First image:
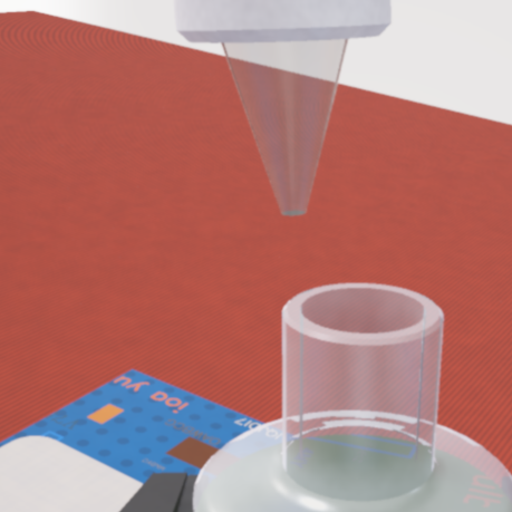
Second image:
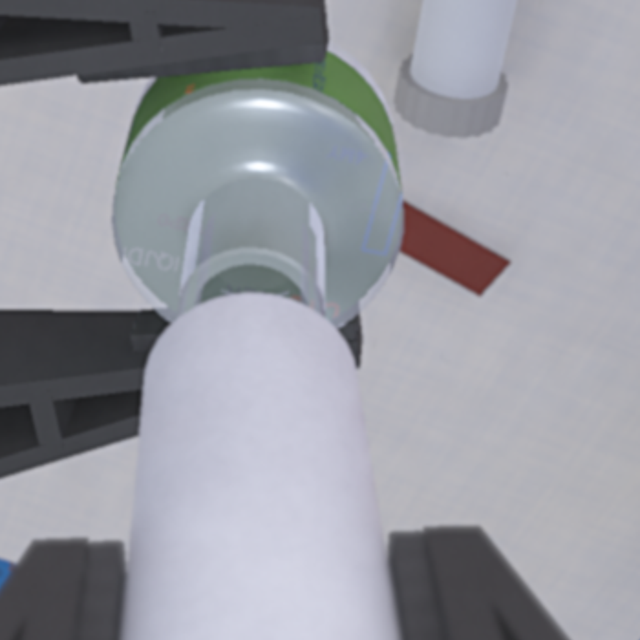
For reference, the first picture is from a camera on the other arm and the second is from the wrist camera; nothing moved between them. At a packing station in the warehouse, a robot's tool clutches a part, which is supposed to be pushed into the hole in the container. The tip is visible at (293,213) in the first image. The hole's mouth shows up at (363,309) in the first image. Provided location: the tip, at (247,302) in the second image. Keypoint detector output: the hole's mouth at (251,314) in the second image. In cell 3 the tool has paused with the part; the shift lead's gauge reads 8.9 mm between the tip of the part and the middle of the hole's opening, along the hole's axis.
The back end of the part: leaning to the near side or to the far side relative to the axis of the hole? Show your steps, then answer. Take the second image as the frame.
If it were straight, the part would be seen about 31° from end-on
It's seen about 27° from end-on
Its back end leans 31 - 27 = 4° to the near side, so its tip points to the far side
Answer: Near side
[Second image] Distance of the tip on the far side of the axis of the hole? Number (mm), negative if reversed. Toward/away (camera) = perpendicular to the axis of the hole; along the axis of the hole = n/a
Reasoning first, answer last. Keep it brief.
The second image: tip at (247,302), hole at (251,314)
The first image: tip at (293,213), hole at (363,309)
Let g be the gap along the axis, d the offset away from the second image's camera, and s the offset to the right in the second image
s ≈ -0.4 mm
In the second image it looks -1.1 mm out along the axis: 0.52 g + 0.86 d = -1.1
In the first image it looks 8.6 mm out along the axis: 0.93 g - 0.06 d + 0.36 s = 8.6
Solving: g = 9.0 mm, d = -6.7 mm
Answer: -6.7
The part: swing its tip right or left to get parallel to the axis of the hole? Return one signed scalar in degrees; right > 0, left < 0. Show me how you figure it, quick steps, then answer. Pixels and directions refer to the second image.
Tip at (247,302)
30 mm back along its center line: (253,477)
If it were straight, that would be at (234,497)
The difference has a component of 18.0 px right
At about 12.8 px/mm, that's 18.0 / 12.8 = 1.4 mm
Its back end leans asin(1.4 / 30) = 3° that way, so its tip points left
Answer: 3
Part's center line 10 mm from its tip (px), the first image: (288,100)
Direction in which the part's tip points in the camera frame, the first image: [0.03, 0.95, 0.32]
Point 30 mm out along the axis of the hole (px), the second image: (239,495)
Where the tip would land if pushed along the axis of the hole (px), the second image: (250,257)
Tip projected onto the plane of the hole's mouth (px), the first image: (293,304)
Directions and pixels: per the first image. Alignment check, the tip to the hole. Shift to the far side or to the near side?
Near side
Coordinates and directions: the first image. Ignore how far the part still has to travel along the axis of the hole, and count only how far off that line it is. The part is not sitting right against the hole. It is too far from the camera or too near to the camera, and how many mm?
Too far from the camera, by 1.0 mm.
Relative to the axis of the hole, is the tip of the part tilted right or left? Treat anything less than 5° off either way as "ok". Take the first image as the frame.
ok
